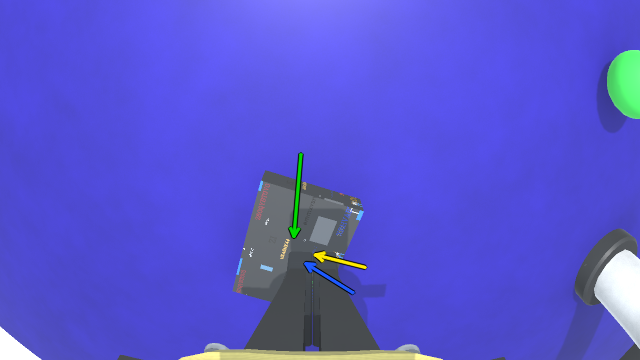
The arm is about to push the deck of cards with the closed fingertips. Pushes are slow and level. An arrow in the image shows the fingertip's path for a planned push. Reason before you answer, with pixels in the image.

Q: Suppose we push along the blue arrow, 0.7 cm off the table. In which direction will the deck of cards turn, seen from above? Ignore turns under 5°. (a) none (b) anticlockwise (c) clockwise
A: Center of mass: (292, 248)
Path: (353, 292) to (305, 263)
Looking along the push, its line passes 0.5 cm left of the center of mass.
Pushing on the left turns it clockwise.
Answer: c
